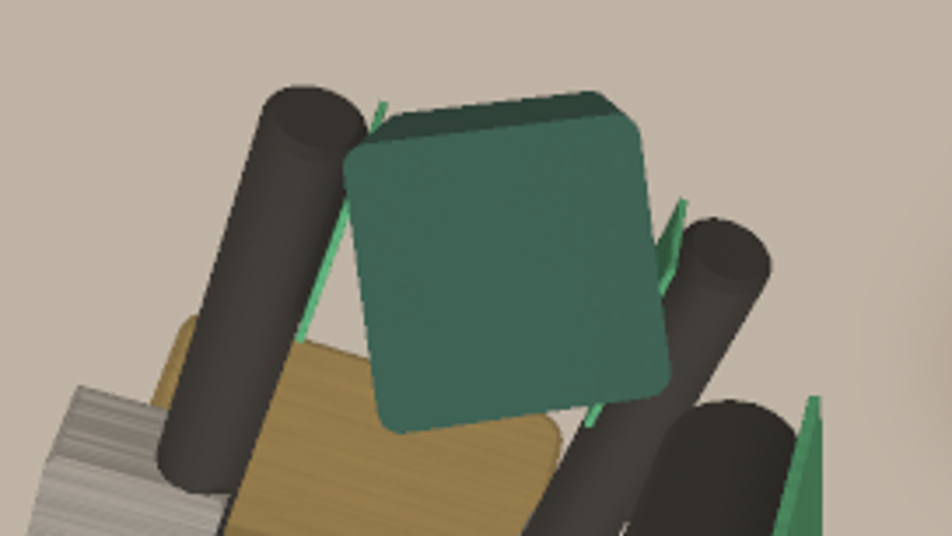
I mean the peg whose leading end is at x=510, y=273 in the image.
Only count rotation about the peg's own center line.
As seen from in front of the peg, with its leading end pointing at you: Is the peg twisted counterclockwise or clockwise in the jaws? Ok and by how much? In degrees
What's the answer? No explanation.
Counterclockwise, 26°
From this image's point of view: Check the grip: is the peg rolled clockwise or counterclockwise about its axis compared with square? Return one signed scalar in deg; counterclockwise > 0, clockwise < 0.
26
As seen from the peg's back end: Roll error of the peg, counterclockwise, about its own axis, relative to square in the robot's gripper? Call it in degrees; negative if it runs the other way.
-26
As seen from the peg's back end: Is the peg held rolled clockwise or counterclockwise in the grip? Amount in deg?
Clockwise, 26°
